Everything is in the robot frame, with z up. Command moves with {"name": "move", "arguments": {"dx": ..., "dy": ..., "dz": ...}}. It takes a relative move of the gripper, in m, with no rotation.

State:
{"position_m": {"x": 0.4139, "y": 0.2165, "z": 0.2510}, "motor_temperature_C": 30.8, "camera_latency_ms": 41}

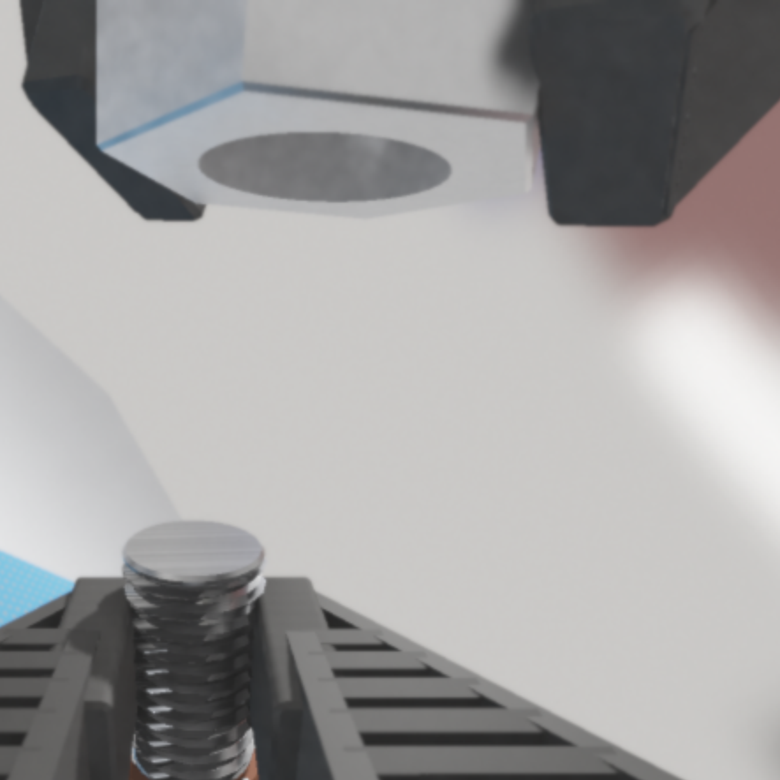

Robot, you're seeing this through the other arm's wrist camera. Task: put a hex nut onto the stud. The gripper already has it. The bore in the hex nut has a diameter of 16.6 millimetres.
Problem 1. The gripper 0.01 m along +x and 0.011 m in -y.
{"name": "move", "arguments": {"dx": 0.0100, "dy": -0.0110, "dz": 0.0000}}
